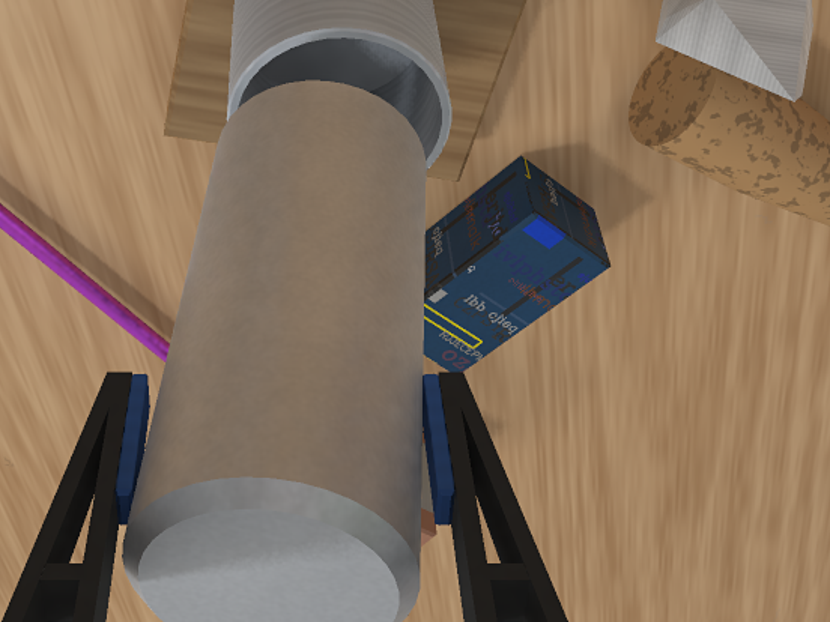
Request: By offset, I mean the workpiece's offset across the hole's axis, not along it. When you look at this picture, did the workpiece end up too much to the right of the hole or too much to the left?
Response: left
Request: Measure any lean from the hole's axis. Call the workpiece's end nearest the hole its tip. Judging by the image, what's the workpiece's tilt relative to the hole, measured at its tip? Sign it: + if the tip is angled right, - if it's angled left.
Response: 6°
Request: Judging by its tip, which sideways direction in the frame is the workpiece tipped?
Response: Right
